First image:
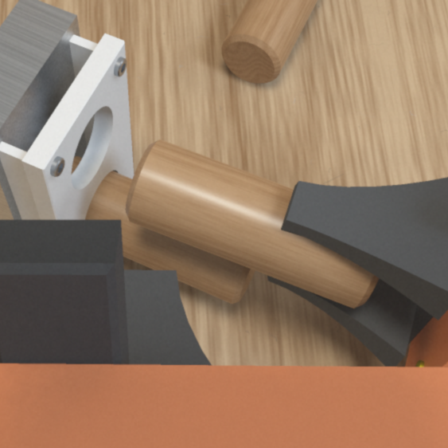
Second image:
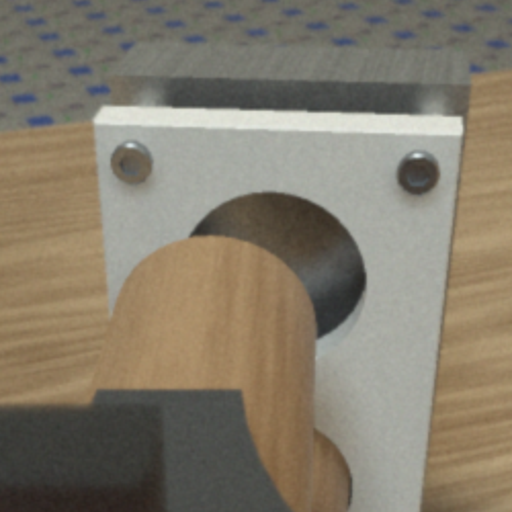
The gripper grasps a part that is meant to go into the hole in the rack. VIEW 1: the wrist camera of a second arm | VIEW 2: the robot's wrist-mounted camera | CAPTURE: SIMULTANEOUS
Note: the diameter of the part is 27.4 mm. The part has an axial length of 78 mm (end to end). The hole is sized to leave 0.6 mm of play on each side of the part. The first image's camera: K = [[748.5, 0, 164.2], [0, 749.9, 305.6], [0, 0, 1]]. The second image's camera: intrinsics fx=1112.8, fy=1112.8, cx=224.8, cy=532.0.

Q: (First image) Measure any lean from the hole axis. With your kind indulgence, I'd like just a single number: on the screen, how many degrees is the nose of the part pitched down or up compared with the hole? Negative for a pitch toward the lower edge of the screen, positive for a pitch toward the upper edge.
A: -2°
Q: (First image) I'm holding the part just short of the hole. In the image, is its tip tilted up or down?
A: Down
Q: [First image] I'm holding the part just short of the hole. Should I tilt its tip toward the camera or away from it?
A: Away from the camera.
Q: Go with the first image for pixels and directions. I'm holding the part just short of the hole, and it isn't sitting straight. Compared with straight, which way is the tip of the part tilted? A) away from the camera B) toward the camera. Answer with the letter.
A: B
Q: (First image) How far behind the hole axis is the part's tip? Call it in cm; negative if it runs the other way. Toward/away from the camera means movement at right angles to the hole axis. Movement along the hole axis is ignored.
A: -0.55
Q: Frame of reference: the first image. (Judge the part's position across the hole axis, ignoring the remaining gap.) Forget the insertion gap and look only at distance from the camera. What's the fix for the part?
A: Move it away from the camera.
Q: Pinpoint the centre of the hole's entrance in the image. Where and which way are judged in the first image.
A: (92, 148)
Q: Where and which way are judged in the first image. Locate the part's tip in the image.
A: (139, 179)
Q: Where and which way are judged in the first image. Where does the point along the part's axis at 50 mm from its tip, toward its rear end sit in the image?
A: (289, 235)
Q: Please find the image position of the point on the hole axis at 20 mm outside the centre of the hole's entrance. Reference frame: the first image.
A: (147, 171)
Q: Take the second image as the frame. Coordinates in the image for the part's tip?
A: (215, 322)
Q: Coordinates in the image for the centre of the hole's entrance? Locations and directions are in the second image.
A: (271, 284)
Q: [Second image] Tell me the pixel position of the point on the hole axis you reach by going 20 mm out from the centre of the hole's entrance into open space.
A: (255, 346)
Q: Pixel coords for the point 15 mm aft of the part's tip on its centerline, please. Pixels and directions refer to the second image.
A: (205, 383)
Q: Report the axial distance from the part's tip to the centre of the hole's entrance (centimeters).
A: 2.00 cm
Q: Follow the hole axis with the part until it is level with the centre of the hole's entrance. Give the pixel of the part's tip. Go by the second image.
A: (236, 262)
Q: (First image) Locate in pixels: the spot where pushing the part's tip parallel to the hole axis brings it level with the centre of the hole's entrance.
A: (83, 155)
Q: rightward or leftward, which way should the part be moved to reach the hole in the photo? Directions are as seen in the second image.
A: rightward
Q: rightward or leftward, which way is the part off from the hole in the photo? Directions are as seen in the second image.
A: leftward
